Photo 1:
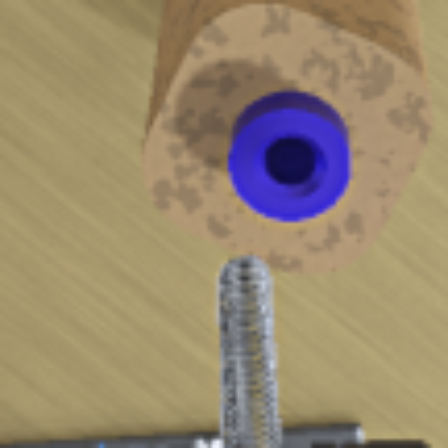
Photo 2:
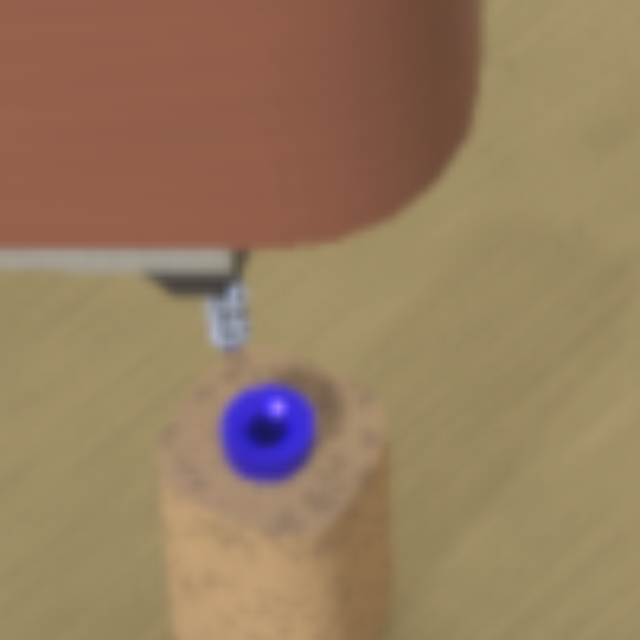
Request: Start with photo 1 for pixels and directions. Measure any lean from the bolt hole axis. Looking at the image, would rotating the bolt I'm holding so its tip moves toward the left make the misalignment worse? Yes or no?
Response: Yes
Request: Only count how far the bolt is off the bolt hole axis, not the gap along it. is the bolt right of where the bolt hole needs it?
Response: no
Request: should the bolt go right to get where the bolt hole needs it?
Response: yes
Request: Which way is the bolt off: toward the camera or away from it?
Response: Away from the camera, 4 mm.
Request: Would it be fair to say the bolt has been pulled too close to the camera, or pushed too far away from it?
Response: pushed
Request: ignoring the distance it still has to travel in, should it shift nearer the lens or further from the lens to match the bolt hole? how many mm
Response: nearer the lens, 4 mm
